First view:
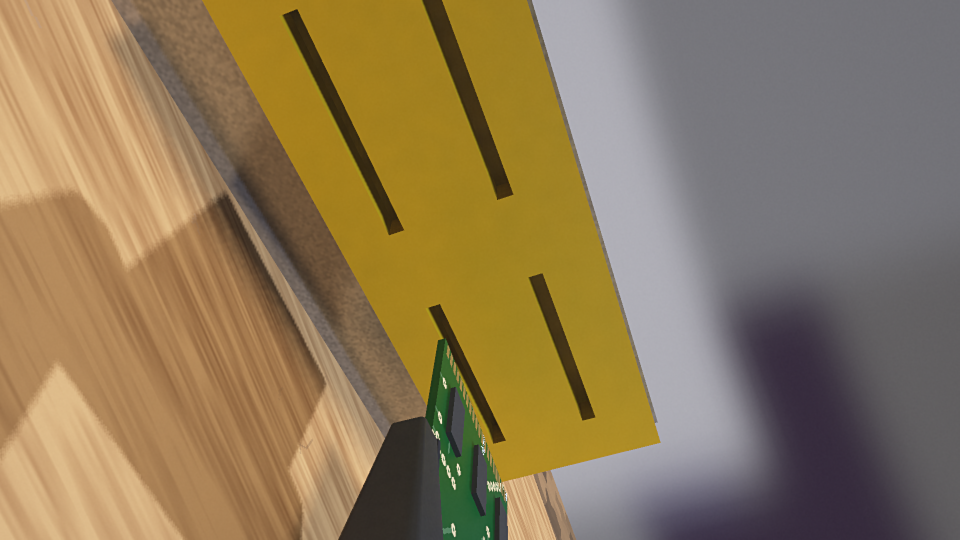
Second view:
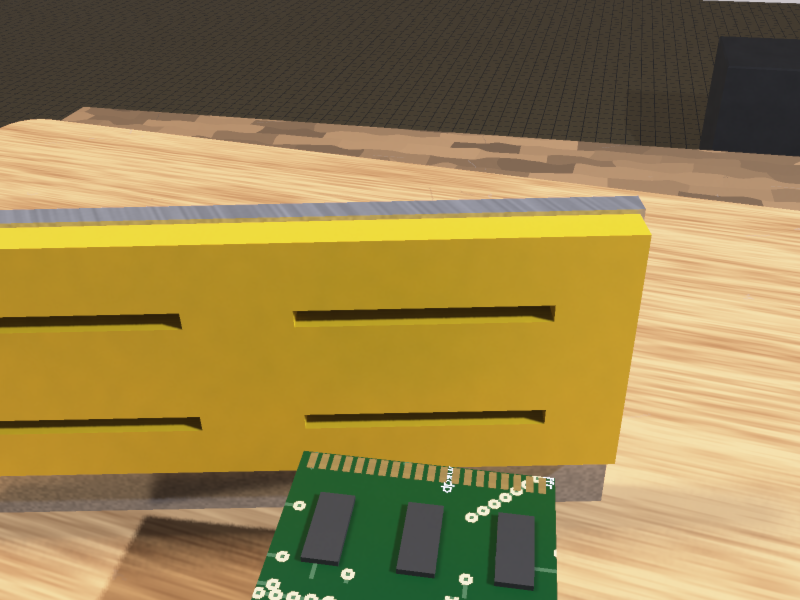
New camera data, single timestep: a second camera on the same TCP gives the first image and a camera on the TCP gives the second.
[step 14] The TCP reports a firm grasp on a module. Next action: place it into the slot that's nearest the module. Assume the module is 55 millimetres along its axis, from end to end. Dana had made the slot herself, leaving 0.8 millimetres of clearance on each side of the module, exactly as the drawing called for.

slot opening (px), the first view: (468, 379)
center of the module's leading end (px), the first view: (474, 421)
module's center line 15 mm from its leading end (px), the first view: (471, 471)
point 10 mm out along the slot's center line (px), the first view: (468, 410)
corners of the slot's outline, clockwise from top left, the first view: (425, 308), (439, 304), (506, 440), (493, 443)
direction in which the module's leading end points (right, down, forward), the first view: [0.03, -0.42, 0.91]
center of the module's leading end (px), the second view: (427, 466)
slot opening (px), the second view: (424, 419)
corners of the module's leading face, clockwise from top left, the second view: (305, 450), (553, 477), (552, 484), (305, 457)
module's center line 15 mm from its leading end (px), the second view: (415, 535)
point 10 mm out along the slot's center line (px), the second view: (426, 457)
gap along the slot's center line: 14 mm
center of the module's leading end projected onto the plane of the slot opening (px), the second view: (424, 413)
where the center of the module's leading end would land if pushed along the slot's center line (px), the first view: (474, 377)

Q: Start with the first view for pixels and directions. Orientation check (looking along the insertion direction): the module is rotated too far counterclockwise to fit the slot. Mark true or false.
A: False

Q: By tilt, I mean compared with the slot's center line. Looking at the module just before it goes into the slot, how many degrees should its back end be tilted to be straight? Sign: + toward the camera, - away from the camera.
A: -8°

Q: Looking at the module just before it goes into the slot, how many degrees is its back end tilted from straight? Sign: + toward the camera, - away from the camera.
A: +8°

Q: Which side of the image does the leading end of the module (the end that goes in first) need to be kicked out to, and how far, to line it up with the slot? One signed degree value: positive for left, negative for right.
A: 2°

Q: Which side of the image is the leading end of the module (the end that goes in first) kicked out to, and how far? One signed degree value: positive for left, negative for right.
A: -2°

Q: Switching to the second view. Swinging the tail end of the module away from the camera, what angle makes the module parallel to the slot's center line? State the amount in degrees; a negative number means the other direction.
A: 1

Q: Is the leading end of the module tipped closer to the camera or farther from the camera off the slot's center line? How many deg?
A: 1 degree farther

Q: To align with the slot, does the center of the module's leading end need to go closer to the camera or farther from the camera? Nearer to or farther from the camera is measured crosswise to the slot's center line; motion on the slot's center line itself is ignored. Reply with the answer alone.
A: farther
